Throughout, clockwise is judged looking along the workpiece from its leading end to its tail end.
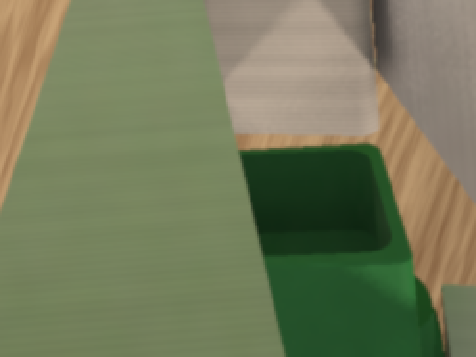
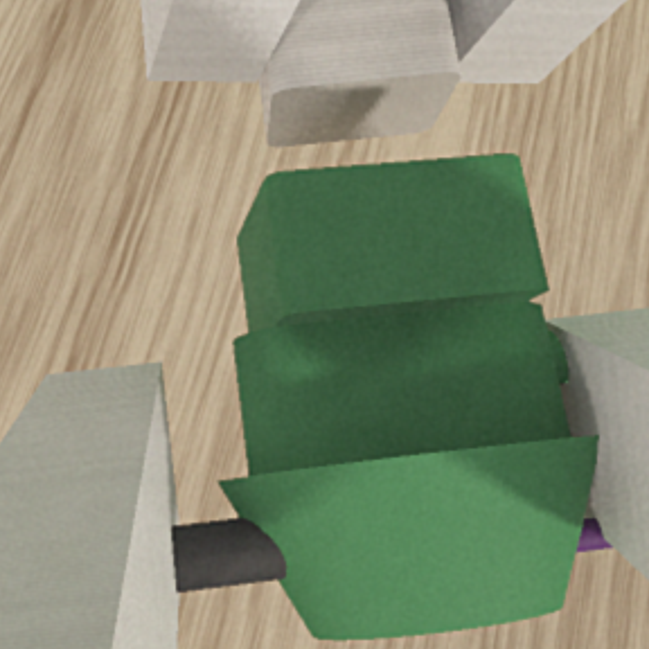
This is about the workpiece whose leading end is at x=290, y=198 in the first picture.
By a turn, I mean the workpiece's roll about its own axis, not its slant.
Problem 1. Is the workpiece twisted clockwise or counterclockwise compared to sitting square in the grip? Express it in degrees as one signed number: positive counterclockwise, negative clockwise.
7

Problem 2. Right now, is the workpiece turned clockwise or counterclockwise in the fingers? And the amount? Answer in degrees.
7 deg counterclockwise
